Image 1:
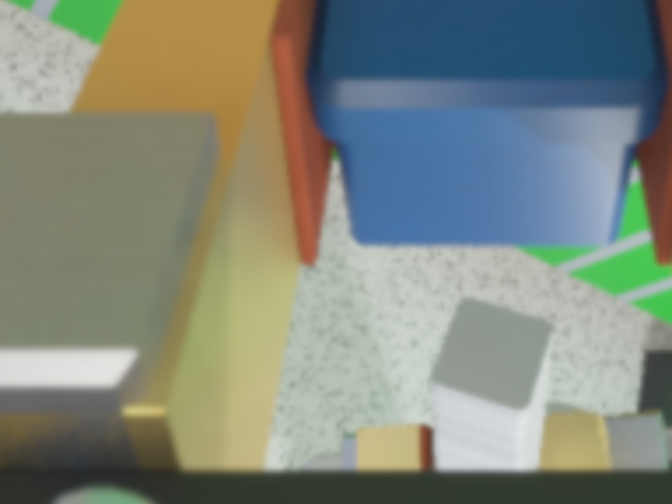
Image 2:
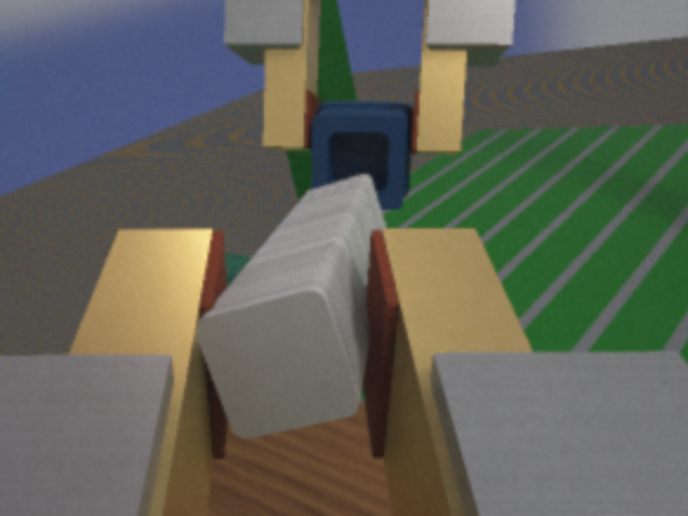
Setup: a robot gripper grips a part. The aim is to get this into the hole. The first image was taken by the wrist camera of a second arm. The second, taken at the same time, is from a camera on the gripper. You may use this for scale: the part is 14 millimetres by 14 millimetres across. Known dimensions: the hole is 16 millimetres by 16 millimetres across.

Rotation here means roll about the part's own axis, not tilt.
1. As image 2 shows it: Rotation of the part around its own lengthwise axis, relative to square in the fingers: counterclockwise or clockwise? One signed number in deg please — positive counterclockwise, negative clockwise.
18

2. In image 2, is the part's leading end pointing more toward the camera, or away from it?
away
